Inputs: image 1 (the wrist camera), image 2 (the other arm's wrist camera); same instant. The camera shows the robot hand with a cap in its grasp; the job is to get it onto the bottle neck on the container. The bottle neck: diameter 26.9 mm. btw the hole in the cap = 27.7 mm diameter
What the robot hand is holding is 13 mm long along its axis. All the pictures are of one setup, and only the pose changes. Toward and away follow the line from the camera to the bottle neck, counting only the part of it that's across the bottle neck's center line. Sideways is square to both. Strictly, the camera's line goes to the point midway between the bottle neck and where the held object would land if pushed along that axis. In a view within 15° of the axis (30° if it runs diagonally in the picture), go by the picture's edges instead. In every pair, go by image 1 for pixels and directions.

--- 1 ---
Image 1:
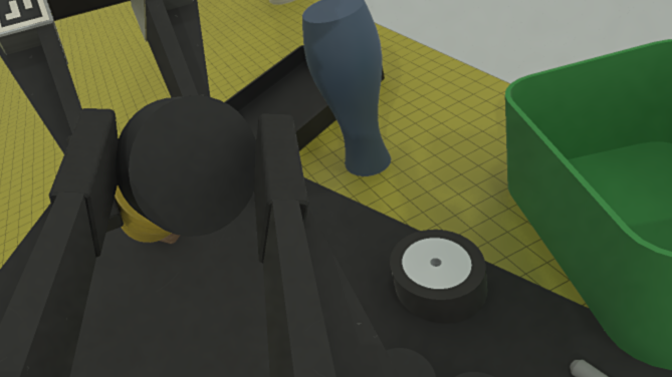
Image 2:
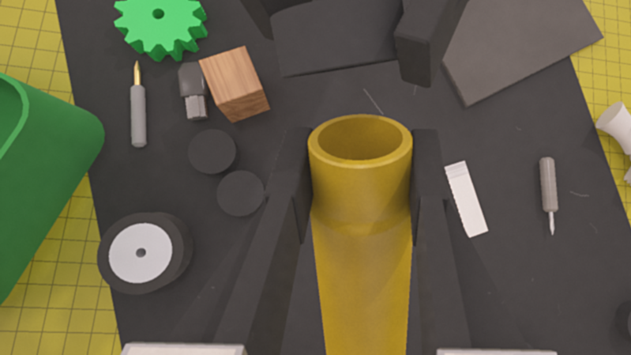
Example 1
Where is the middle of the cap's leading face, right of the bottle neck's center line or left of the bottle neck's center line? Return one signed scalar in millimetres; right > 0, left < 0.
+2.8
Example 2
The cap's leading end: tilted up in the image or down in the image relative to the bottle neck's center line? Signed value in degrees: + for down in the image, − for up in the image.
-15
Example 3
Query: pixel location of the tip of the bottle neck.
[160, 175]

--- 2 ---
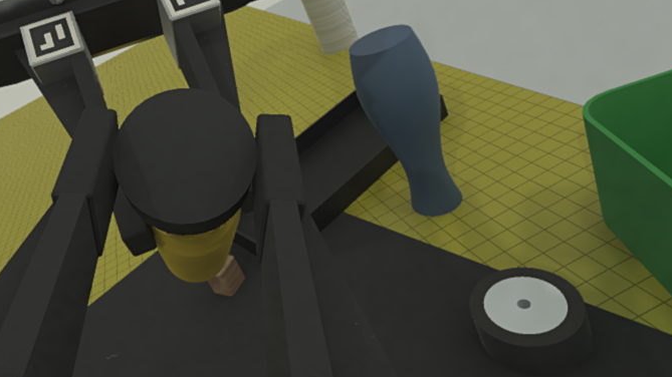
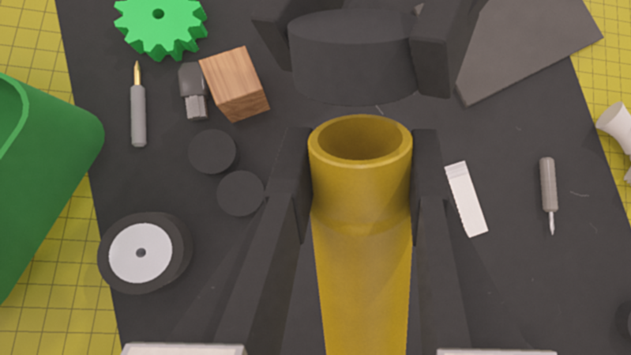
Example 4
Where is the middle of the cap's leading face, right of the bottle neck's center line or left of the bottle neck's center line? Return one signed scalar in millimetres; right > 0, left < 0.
0.0
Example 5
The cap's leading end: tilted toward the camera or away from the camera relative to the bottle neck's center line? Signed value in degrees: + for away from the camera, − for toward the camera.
0
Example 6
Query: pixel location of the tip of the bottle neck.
[189, 188]

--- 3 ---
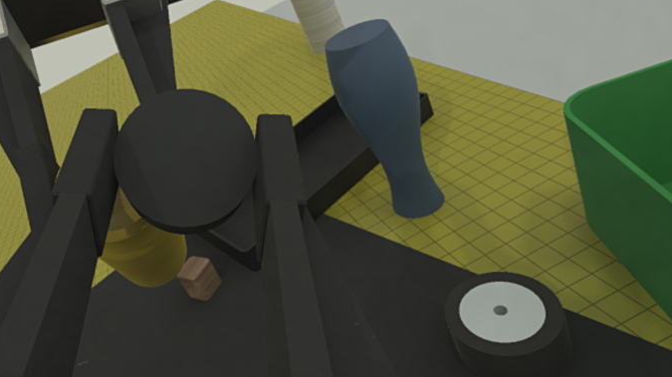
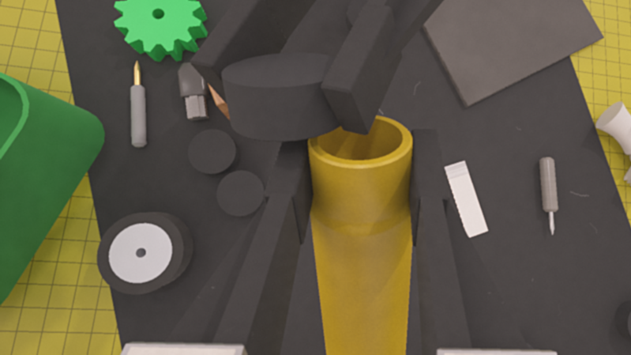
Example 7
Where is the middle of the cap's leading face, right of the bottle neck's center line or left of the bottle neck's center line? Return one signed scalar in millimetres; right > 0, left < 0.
+18.2
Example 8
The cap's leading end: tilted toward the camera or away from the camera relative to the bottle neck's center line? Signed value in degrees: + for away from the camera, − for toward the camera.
+4
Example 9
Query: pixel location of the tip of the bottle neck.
[109, 185]
